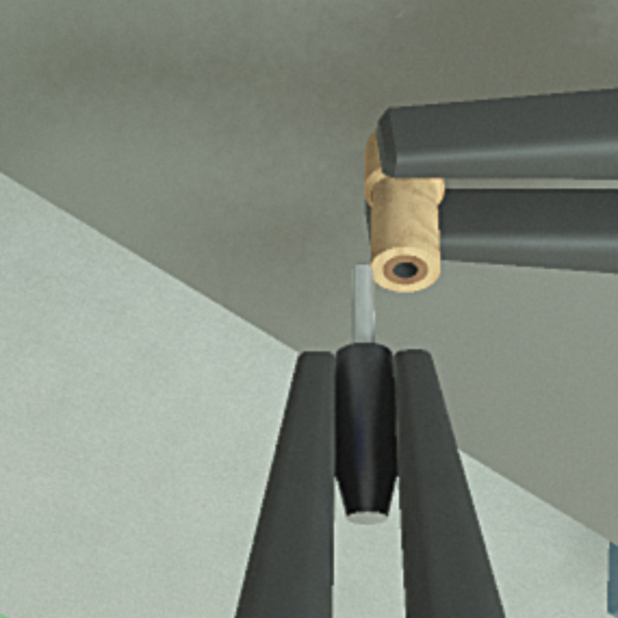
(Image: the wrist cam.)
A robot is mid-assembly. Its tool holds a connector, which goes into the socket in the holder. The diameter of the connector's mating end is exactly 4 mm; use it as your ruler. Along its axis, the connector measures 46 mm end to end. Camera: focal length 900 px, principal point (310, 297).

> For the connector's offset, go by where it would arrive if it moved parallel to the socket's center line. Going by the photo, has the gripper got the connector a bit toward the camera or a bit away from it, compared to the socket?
A bit toward the camera, 1.1 mm.

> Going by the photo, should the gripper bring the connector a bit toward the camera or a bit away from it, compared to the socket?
A bit away from the camera, 1.1 mm.

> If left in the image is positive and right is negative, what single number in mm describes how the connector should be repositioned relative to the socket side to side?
-7.8 mm

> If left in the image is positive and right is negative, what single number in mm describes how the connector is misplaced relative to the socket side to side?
+7.8 mm

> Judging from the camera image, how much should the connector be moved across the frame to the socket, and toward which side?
7.8 mm toward the right

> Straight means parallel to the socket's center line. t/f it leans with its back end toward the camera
false

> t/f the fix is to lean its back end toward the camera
true

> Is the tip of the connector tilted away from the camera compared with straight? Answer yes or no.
no

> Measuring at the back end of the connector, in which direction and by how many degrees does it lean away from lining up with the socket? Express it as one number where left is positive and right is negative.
-2°

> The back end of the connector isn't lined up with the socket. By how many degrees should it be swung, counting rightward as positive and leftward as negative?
-2°

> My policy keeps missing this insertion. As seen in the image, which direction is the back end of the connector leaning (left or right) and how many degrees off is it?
Right, 2 degrees
